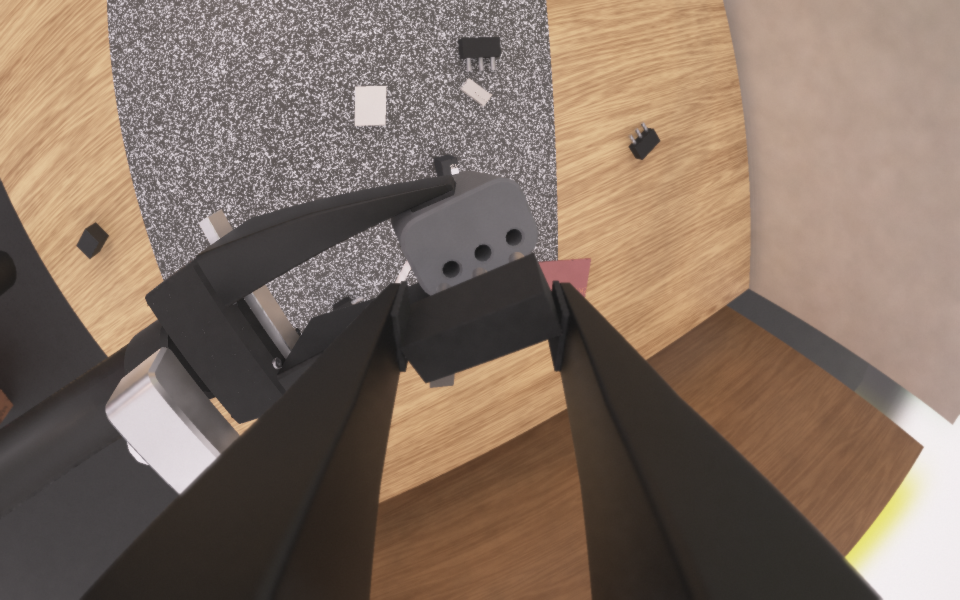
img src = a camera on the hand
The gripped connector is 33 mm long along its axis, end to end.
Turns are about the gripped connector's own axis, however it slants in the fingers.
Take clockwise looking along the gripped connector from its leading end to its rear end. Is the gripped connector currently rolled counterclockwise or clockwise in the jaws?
Clockwise
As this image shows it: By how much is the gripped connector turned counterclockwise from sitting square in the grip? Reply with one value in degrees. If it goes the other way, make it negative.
+25
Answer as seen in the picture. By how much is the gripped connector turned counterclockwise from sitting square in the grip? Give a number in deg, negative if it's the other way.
+25
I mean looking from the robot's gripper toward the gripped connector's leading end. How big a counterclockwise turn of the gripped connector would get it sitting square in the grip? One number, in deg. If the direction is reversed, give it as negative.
-25
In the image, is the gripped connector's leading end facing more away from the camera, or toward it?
Away
